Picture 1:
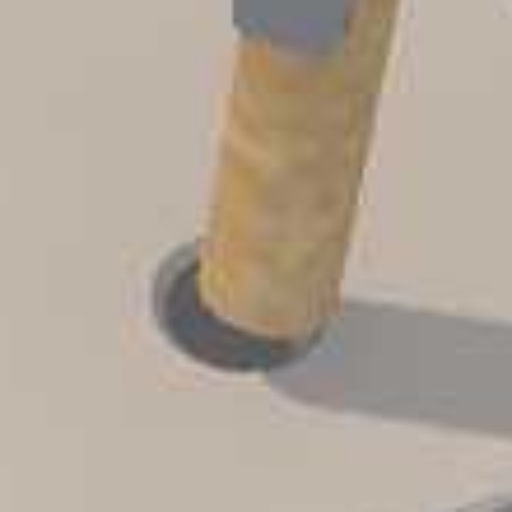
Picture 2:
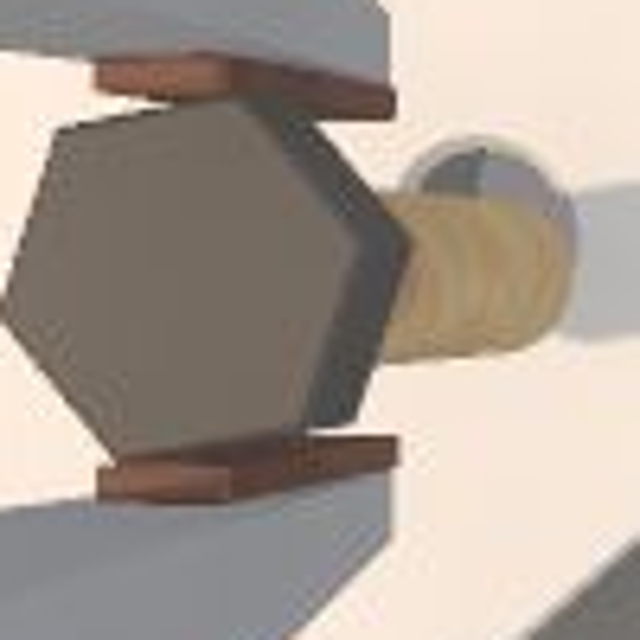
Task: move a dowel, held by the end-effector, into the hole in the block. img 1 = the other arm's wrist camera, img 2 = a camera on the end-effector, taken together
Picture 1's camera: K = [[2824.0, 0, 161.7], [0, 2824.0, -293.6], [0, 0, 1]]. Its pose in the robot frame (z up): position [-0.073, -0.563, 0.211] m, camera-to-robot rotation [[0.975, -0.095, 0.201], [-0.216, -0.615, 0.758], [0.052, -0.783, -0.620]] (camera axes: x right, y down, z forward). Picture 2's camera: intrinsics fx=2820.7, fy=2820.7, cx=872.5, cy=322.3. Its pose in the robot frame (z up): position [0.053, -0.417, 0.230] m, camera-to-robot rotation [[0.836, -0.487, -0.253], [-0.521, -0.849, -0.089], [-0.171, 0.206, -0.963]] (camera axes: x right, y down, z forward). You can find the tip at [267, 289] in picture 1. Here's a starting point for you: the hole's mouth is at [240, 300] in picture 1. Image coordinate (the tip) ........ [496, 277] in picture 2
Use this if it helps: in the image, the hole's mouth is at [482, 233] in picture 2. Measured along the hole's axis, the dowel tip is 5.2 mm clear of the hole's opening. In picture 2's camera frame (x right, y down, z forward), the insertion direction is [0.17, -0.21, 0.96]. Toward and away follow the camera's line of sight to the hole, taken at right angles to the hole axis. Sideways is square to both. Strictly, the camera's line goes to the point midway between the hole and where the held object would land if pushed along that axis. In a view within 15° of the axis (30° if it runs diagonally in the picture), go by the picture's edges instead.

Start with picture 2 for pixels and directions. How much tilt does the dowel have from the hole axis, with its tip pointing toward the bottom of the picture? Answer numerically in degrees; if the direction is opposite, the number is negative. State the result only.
+9

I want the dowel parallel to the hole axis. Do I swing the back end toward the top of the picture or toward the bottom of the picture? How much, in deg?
down, 9°

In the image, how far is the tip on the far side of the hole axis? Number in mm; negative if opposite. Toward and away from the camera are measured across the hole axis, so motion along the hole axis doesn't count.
-1.1

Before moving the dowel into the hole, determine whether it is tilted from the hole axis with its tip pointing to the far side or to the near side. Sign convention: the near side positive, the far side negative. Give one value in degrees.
-7

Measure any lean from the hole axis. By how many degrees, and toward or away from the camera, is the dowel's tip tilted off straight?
7 degrees, away from the camera.

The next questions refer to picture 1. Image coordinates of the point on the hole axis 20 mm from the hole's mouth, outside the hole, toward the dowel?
[258, 137]

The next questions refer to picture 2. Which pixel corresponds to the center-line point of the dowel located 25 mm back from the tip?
[389, 277]

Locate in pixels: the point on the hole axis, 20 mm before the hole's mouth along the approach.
[395, 283]

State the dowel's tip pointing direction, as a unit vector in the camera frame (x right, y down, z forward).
[0.15, -0.02, 0.99]

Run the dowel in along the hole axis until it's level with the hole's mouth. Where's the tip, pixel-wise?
[517, 264]

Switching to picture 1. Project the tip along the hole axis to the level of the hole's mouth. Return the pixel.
[262, 330]
